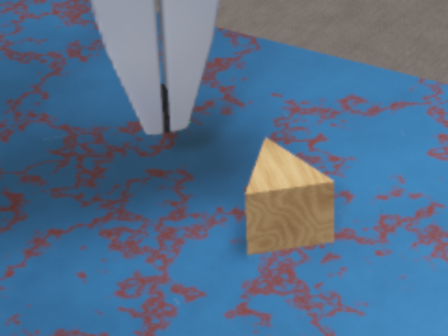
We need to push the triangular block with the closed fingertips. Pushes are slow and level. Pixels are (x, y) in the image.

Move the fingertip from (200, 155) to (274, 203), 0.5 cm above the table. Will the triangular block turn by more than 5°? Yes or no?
Yes
